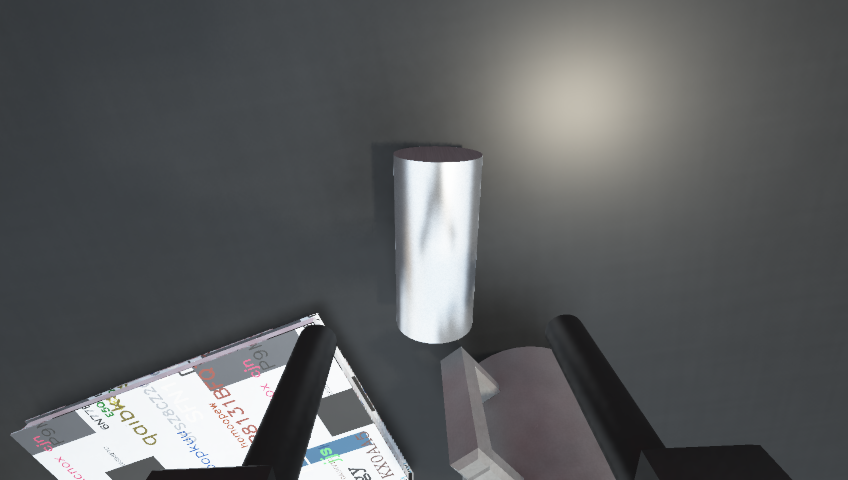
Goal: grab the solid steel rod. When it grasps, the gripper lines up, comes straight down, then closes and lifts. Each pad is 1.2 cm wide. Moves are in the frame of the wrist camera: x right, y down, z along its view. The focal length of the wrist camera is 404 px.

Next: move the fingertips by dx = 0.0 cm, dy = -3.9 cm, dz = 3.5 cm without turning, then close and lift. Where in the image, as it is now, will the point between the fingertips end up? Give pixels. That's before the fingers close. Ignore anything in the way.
(437, 215)

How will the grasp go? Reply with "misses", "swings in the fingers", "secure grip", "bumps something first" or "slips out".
secure grip

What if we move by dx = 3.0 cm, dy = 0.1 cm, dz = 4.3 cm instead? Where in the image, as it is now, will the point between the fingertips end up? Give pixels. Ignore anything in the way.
(506, 311)

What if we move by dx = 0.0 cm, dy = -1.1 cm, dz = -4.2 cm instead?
(449, 328)

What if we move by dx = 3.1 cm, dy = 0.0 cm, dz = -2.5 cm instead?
(565, 355)

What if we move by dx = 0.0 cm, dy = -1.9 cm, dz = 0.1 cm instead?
(440, 272)

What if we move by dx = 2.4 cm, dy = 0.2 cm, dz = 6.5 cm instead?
(486, 305)
